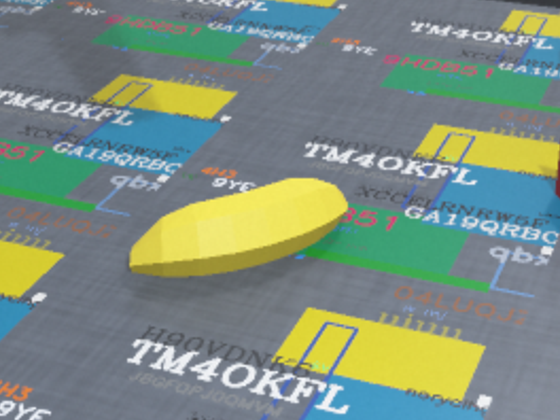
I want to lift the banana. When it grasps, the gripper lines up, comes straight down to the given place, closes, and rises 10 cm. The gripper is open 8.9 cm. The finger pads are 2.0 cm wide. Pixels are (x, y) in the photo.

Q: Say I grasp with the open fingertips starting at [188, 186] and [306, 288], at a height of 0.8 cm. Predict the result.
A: It's held firmly, and lifts cleanly.
